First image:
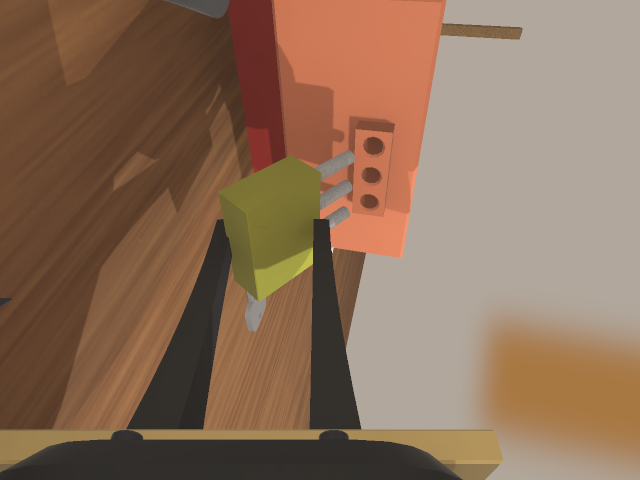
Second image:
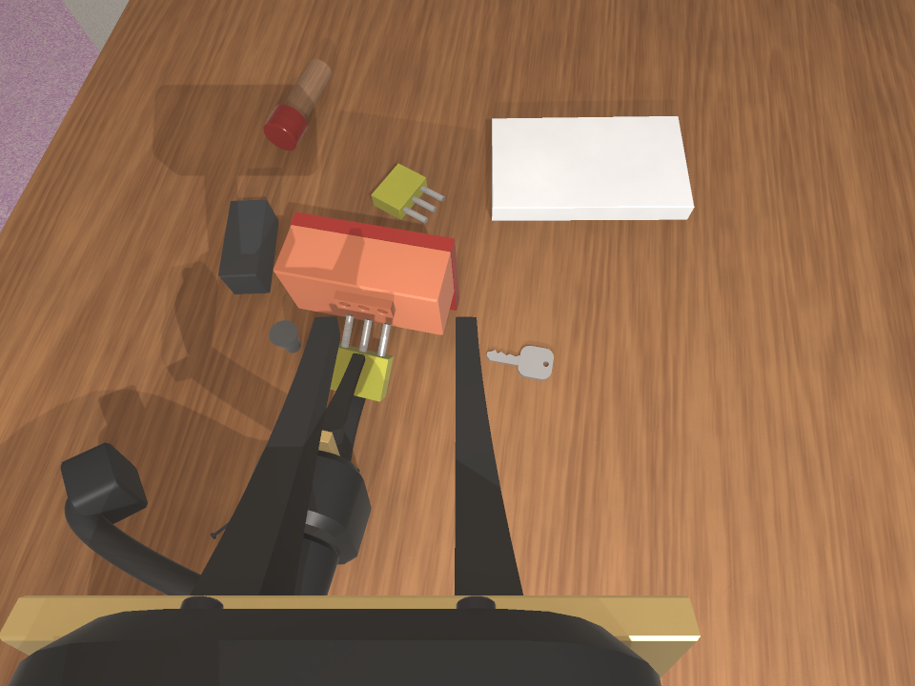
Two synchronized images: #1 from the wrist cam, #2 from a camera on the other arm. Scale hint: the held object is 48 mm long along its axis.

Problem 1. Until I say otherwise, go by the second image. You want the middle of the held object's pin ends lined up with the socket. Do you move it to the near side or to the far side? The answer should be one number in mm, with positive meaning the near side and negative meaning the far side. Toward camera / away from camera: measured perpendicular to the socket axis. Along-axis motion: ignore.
6.4
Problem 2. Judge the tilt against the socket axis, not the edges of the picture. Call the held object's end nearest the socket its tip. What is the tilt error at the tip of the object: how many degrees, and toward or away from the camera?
31° toward the camera
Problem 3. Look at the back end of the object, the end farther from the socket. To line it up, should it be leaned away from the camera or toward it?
Toward it
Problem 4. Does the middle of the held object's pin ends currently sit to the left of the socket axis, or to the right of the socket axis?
right
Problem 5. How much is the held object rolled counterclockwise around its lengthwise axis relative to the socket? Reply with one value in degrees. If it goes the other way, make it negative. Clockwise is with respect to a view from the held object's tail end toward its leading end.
-1
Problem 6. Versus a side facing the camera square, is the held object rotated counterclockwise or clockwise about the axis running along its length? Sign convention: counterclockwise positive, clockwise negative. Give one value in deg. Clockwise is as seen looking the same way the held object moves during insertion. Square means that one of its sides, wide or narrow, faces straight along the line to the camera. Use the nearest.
16
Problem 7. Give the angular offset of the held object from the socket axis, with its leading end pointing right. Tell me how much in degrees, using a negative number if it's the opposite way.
-7
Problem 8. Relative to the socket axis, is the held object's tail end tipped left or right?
right
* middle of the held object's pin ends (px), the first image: [347, 185]
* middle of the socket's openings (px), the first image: [370, 176]
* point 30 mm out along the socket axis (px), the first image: [356, 233]
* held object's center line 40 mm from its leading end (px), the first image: [260, 238]
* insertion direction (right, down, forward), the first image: [0.23, -0.68, 0.69]
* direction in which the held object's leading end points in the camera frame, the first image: [0.71, -0.47, 0.53]
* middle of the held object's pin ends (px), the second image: [368, 319]
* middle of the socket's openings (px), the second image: [363, 308]
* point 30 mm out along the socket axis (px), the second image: [349, 353]
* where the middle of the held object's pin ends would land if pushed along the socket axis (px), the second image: [370, 314]
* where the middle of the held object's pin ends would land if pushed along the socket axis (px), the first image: [349, 180]
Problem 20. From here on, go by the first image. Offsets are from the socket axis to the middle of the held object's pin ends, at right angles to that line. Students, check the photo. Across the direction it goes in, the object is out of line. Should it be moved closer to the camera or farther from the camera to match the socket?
Closer
